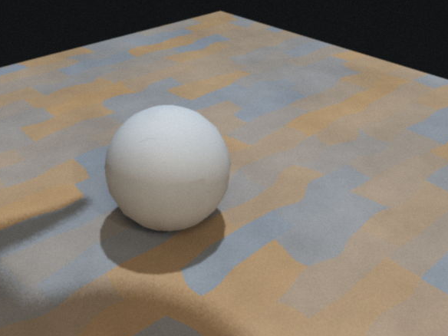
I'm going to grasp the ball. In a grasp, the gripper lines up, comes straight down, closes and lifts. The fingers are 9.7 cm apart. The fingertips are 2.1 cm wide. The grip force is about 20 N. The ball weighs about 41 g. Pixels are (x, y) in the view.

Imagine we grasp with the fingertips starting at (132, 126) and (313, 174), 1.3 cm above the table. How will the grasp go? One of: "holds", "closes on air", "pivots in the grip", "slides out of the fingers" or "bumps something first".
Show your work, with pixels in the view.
Way in: clear.
Between the pads: nothing. They close 0.5 cm to the side of it.
Answer: closes on air
